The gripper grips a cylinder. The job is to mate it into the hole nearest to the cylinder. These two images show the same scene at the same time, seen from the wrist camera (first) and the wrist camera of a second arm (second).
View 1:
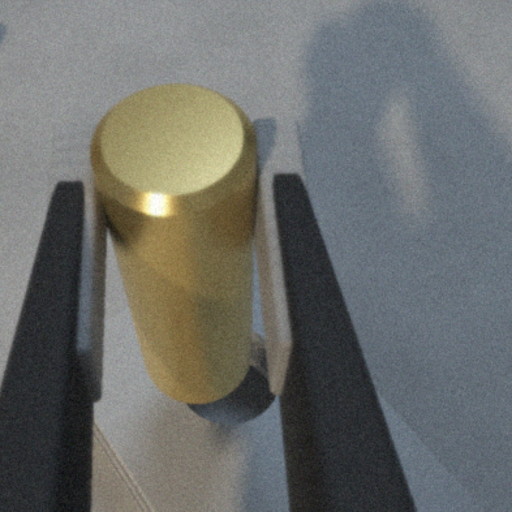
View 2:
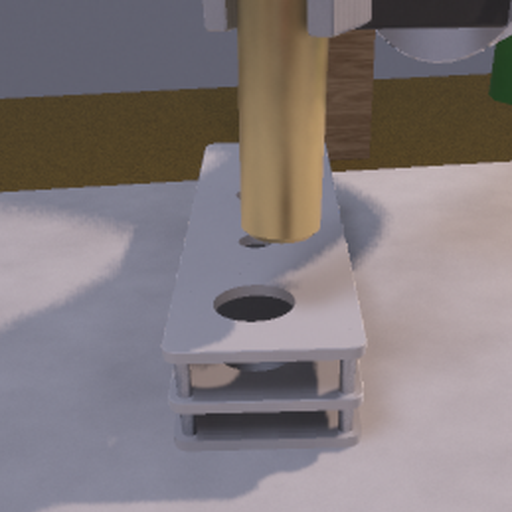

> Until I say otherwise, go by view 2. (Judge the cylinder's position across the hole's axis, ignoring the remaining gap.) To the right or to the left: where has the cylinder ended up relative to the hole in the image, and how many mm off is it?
To the right, 9.4 mm
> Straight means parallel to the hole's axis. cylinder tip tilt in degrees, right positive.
-2
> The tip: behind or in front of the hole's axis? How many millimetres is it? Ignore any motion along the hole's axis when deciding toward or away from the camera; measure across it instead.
behind, 0.2 mm
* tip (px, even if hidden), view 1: (197, 354)
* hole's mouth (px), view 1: (228, 372)
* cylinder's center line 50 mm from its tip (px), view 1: (184, 243)
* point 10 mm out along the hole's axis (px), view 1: (228, 356)
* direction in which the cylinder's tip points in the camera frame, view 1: [0.04, 0.57, 0.82]
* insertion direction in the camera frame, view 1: [0.02, 0.59, 0.81]
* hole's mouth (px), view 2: (254, 302)
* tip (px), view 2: (280, 231)
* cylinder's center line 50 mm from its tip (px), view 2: (283, 51)
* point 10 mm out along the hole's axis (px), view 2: (252, 274)
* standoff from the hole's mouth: 23.9 mm
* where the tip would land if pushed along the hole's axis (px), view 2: (282, 301)
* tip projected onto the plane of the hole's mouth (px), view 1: (199, 394)
